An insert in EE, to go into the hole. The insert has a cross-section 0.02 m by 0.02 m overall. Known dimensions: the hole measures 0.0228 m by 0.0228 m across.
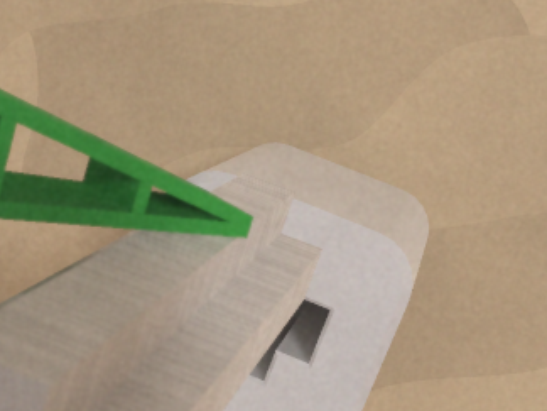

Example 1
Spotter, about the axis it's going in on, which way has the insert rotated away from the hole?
Counterclockwise
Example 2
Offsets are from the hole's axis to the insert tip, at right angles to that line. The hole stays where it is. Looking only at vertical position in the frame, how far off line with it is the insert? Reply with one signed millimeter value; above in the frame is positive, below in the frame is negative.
+17.0 mm
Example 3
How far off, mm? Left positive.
-4.5 mm
